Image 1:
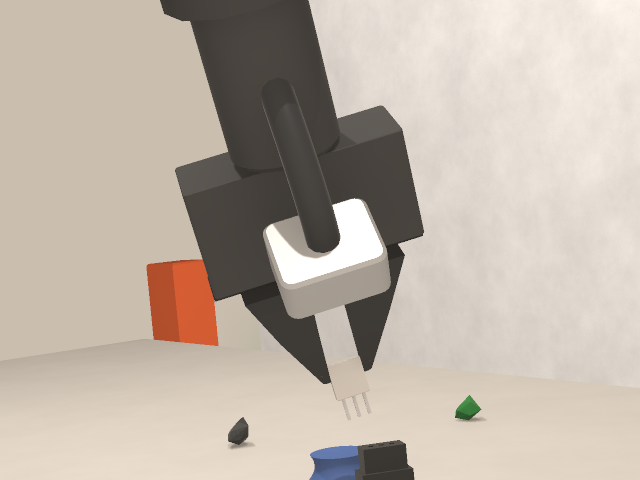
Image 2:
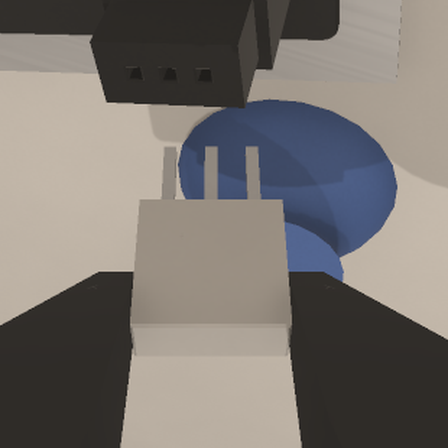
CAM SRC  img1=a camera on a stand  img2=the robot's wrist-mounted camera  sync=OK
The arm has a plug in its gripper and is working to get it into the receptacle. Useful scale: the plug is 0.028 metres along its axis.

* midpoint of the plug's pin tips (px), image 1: [359, 416]
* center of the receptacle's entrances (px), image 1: [381, 444]
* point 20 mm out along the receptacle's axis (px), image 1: [377, 403]
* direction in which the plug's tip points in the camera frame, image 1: [0.30, 0.95, 0.04]
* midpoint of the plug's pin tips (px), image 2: [211, 151]
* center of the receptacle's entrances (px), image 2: [168, 75]
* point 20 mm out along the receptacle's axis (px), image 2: [129, 175]
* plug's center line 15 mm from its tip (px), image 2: [211, 244]
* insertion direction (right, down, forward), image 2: [0.20, -0.74, 0.65]
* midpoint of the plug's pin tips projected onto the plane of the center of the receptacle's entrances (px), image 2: [233, 76]
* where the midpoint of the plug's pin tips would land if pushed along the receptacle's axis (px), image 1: [362, 447]

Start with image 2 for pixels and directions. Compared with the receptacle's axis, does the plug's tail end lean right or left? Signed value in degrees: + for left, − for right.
-11.5

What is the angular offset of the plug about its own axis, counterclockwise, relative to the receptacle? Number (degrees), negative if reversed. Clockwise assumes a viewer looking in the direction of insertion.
-7.1

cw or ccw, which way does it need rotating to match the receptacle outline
ccw

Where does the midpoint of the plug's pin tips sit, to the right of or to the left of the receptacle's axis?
right

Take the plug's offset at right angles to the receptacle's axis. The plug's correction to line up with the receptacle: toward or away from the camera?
Away

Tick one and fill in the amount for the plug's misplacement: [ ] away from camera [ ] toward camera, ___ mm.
Toward camera, 3.7 mm
